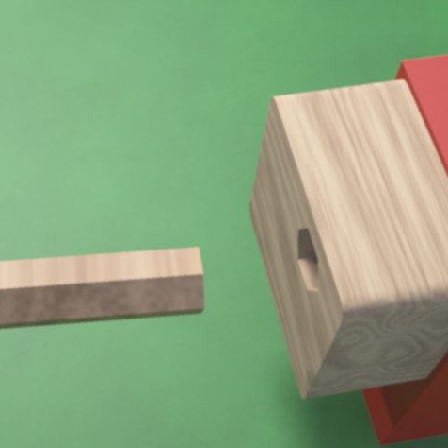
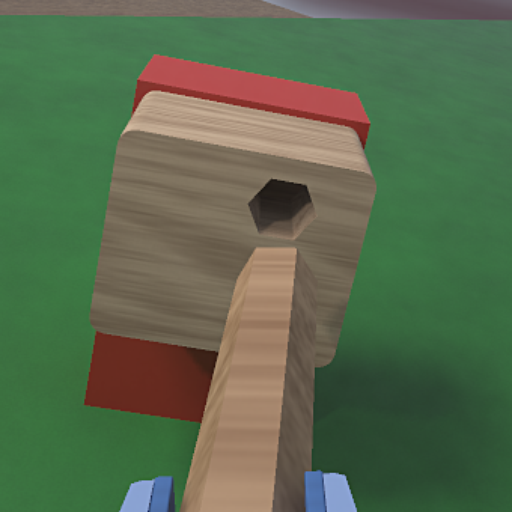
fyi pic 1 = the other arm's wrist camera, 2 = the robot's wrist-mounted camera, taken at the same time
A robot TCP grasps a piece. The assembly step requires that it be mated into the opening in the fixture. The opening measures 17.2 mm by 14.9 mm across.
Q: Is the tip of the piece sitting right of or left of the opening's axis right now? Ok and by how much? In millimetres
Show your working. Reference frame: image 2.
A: Tip at (277,280), opening at (282,209)
Gap along the axis ≈ 25.8 mm
Pushed straight in, it lands at (275,224)
Its miss has a component of 7.8 px left
Scale that way ≈ 4.13 px/mm
Offset = 7.8 / 4.13 = 1.9 mm
Answer: Left, 1.9 mm
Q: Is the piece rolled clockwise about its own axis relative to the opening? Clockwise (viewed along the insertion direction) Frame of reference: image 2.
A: No
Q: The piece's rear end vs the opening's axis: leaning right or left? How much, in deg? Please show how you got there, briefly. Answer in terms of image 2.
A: Tip at (277,280)
50 mm back along its center line: (252,459)
If it were straight, that would be at (282,464)
The difference has a component of 30.4 px left
At about 7.08 px/mm, that's 30.4 / 7.08 = 4.3 mm
Its rear end leans asin(4.3 / 50) = 5° that way, so its tip points right
Answer: Left, 5°
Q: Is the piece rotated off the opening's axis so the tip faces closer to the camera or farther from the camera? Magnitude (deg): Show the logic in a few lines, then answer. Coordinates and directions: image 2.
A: Tip at (277,280)
50 mm back along its center line: (252,459)
If it were straight, that would be at (282,464)
The difference has a component of 6.3 px closer to the camera
At about 5.95 px/mm, that's 6.3 / 5.95 = 1.1 mm
Its rear end leans asin(1.1 / 50) = 1° that way, so its tip points farther from the camera
Answer: Farther, 1°
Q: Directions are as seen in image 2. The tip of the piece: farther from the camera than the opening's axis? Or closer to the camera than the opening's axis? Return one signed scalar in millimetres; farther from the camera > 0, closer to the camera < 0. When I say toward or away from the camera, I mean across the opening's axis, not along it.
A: 3.8
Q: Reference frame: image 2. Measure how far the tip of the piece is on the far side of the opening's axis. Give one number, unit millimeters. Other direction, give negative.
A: 3.8
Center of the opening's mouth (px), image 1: (307,259)
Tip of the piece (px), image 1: (200,280)
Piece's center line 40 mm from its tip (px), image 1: (32,293)
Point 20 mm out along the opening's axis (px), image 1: (225,272)
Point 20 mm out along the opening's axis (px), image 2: (284,249)
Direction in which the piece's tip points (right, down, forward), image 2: [0.05, -0.22, 0.97]
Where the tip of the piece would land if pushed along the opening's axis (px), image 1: (303,264)
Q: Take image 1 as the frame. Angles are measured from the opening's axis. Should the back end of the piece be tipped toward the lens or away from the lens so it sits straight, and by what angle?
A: Toward the lens, 2°
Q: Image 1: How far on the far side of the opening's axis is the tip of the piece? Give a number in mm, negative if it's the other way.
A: 4.1
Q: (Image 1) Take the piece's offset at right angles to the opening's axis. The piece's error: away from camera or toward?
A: Away from the camera.
